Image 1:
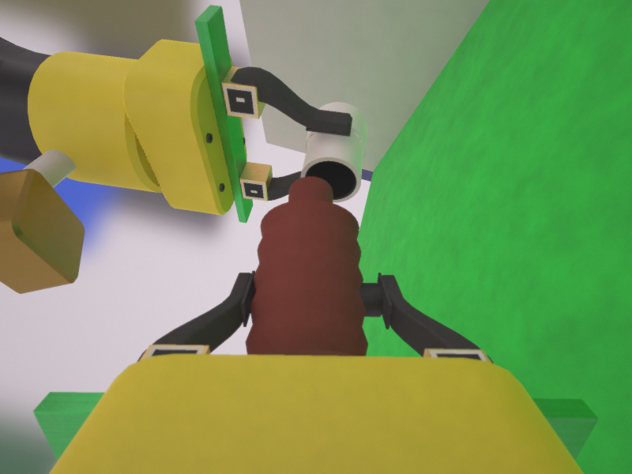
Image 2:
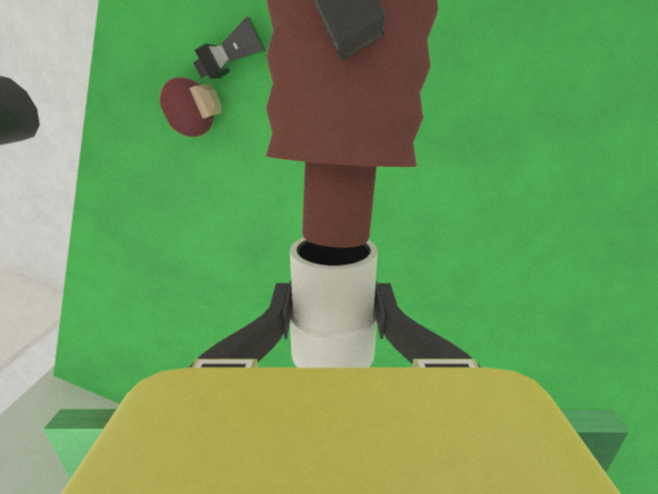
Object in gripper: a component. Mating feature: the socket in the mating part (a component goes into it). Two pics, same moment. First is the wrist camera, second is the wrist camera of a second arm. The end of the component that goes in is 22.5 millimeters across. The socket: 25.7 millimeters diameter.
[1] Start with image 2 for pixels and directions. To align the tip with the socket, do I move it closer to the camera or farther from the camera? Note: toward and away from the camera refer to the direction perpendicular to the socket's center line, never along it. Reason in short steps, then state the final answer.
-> Image 2: tip at [335, 237], socket at [333, 248]
Image 1: tip at [310, 191], socket at [330, 181]
Let g be the gap along the axis, d the offset away from image 2's camera, and s the offset to the right in image 2
s ≈ 0.6 mm
In image 2 it looks 3.7 mm out along the axis: 0.91 g + 0.42 d = 3.7
In image 1 it looks -9.3 mm across the axis (right is positive): 1.0 d + 0.01 s = -9.3
Solving: g = 8.4 mm, d = -9.3 mm
So: farther

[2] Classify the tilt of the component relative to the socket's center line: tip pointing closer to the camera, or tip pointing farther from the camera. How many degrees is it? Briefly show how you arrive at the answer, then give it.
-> If it were straight, the component would be seen about 67° from end-on
It's seen about 75° from end-on
Its back end leans 75 - 67 = 8° farther from the camera, so its tip points closer to the camera
So: 8° closer

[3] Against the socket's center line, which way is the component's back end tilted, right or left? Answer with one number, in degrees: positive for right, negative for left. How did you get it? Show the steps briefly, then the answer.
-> Tip at [335, 237]
50 mm back along its center line: [347, 71]
If it were straight, that would be at [337, 68]
The difference has a component of 10.8 px right
At about 3.55 px/mm, that's 10.8 / 3.55 = 3.0 mm
Its back end leans asin(3.0 / 50) = 3° that way, so its tip points left
So: 3

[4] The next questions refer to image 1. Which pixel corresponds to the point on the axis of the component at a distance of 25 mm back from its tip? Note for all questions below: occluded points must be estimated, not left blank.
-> [309, 231]

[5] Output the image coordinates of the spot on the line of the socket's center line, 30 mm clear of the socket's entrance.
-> [323, 225]

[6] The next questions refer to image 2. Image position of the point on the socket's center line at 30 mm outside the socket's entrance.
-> [334, 166]

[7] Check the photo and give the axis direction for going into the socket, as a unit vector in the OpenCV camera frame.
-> [0.00, 0.91, 0.41]

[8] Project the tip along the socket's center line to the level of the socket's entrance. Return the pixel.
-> [335, 259]

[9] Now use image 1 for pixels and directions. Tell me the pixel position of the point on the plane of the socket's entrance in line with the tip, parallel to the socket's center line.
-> [313, 180]

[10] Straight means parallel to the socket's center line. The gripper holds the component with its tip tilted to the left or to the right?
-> The tip is tilted to the left.

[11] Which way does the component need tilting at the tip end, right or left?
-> Right
